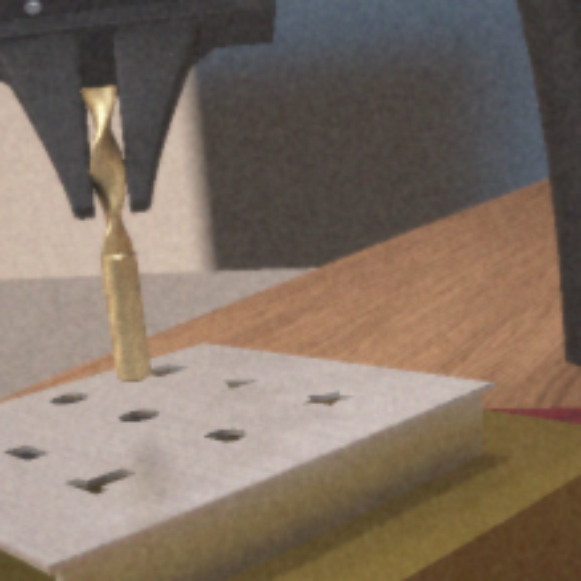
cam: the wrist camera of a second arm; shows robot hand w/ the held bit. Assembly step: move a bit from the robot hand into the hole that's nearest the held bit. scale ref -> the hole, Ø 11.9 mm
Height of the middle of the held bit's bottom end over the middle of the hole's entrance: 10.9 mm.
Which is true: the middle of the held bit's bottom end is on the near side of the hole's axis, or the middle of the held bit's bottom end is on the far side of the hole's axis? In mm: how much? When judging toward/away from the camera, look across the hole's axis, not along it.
Hard to tell from this view: probably between 6.0 mm to the near side and 6.0 mm to the far side. I'd look again from closer, or from another side.
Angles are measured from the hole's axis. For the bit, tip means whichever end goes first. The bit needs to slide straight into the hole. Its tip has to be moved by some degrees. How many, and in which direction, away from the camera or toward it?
5 degrees, toward the camera.
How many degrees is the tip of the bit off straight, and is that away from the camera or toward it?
5°, away from the camera
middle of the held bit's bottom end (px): (134, 377)
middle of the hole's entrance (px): (139, 415)
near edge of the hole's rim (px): (139, 421)
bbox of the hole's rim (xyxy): [118, 409, 159, 421]
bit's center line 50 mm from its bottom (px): (111, 202)
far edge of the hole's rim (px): (138, 410)
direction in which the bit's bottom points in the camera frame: [0.07, 0.94, 0.33]
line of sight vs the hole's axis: 75°
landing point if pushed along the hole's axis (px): (139, 414)
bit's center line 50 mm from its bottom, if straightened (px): (111, 200)
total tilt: 5°
